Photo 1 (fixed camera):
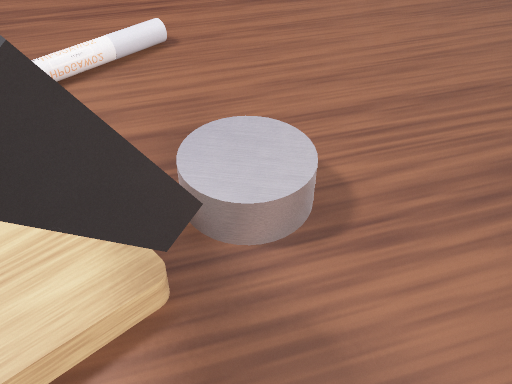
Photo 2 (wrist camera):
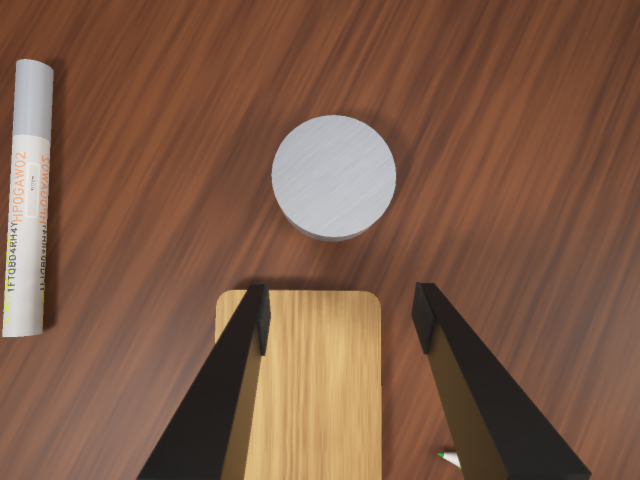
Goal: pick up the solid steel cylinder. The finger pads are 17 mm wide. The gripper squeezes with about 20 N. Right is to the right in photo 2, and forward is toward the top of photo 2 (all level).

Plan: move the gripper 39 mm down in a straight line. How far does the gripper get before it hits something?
About 31 mm
